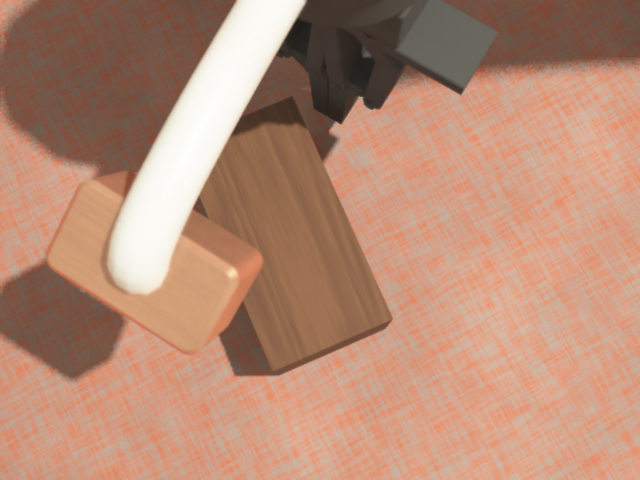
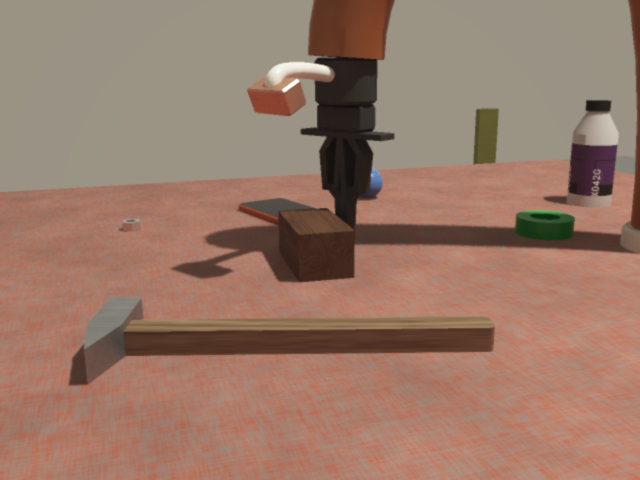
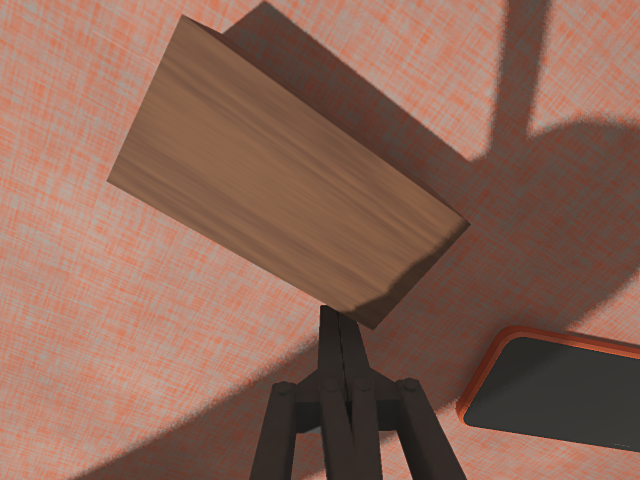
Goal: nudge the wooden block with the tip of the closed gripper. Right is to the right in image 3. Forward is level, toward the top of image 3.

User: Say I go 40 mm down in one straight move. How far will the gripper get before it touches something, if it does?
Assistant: About 15 mm
